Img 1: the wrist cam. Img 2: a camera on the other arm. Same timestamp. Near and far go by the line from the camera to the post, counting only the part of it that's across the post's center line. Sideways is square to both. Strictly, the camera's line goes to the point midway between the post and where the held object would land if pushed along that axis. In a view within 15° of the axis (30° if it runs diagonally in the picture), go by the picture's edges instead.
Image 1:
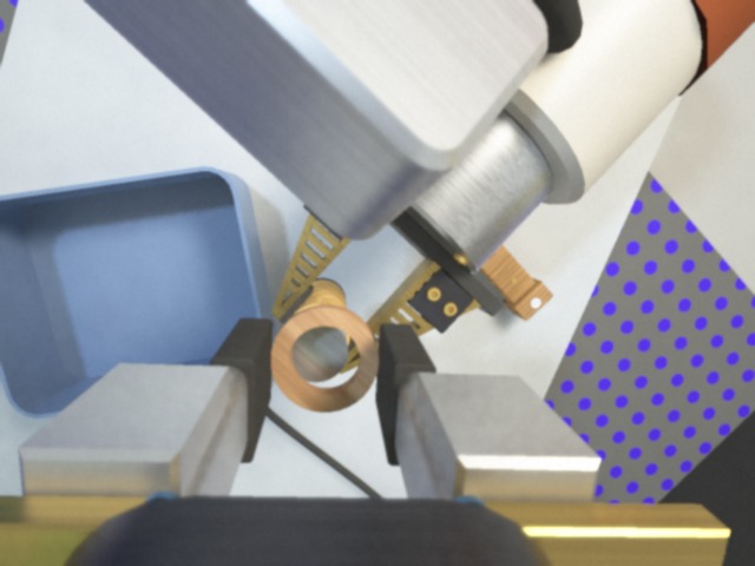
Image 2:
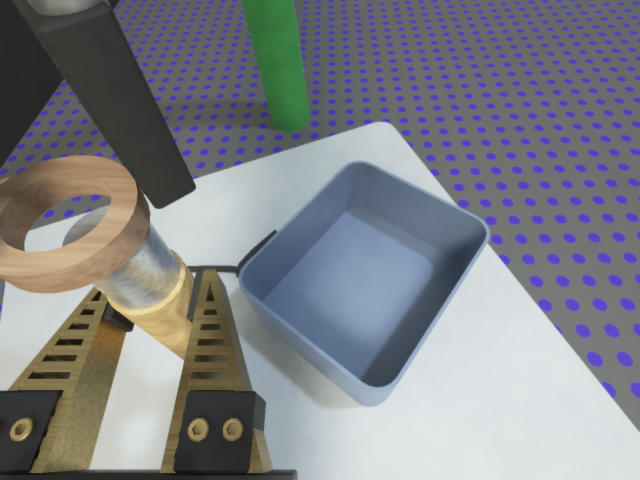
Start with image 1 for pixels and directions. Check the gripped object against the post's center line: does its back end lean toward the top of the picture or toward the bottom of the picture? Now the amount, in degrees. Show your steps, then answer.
Leading end at x=326, y=354
10 mm back along its center line: x=324, y=364
If it were straight, that would be at x=325, y=364
The difference has a component of 0.4 px toward the top of the picture
At about 3.64 px/mm, that's 0.4 / 3.64 = 0.1 mm
Its back end leans asin(0.1 / 10) = 1° that way, so its leading end points toward the bottom of the picture
=> 1 degree up
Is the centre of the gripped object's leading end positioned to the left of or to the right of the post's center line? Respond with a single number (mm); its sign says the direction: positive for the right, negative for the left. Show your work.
Leading end at x=326, y=354, post at x=316, y=351
Gap along the axis ≈ 6.8 mm
Pushed straight on, it lands at x=326, y=348
Its miss has a component of 10.3 px to the right
Scale that way ≈ 3.36 px/mm
Offset = 10.3 / 3.36 = 3.1 mm
=> 3.1
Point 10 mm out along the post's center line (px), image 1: x=314, y=361
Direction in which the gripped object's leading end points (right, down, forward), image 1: [-0.02, -0.14, 0.99]
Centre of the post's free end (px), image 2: x=106, y=236
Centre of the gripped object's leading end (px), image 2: x=77, y=229
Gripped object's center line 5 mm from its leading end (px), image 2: x=63, y=215
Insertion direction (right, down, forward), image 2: [0.00, 0.54, 0.84]
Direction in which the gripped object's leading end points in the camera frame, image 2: [-0.03, 0.56, 0.83]
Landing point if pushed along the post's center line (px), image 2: x=95, y=247
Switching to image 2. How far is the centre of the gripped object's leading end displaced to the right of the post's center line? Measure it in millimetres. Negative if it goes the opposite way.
-3.2
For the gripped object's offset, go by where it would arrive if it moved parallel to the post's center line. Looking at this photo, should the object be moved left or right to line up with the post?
It should be moved right.
